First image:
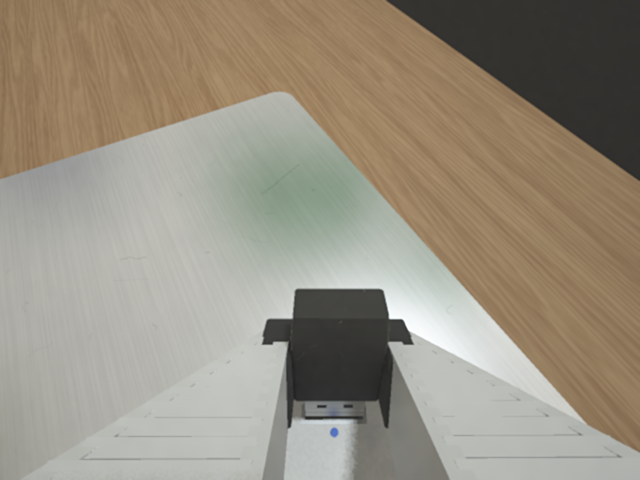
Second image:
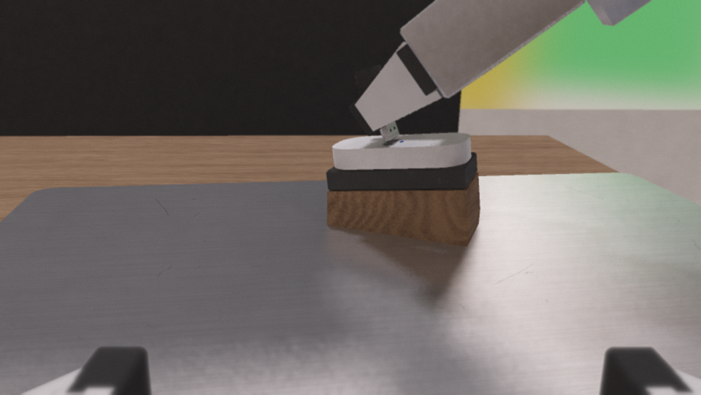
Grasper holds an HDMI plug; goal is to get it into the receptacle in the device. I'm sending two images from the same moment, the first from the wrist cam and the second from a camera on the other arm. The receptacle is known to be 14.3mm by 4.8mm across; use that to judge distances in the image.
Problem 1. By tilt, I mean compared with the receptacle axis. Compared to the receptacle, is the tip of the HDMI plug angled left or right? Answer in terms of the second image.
Right.
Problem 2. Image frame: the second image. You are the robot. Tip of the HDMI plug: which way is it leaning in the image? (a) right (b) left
a
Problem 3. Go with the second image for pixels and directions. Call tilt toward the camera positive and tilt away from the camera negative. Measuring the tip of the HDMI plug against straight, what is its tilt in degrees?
+5°
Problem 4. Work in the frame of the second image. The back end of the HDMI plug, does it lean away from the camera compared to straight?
Yes
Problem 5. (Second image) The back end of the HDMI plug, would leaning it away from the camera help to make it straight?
No
